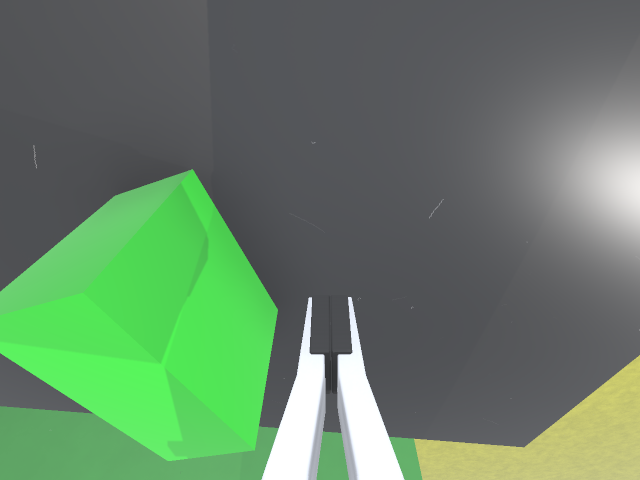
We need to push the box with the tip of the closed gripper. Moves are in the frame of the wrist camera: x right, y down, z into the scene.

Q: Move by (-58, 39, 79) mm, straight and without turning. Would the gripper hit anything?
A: Yes.
